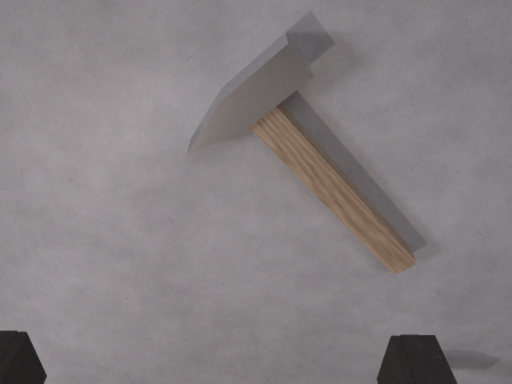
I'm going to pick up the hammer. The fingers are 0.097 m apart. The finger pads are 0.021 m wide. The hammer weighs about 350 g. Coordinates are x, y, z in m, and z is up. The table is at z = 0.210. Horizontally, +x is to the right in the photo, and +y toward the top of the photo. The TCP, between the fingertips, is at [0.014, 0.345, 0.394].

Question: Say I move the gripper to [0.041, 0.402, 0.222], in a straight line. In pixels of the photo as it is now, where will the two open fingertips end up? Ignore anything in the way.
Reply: [190, 5] and [370, 9]

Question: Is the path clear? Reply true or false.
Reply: true
